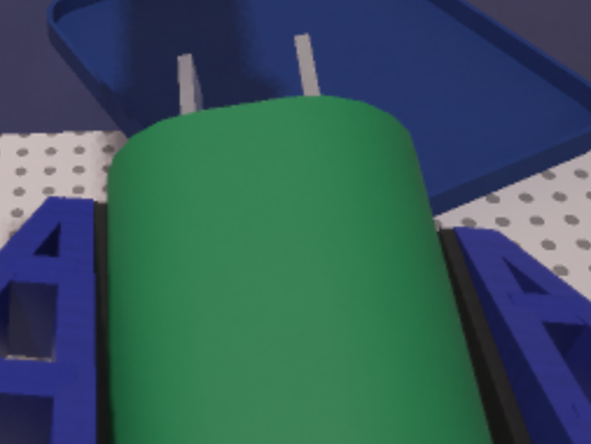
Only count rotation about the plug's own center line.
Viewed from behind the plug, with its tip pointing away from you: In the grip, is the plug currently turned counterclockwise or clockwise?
counterclockwise
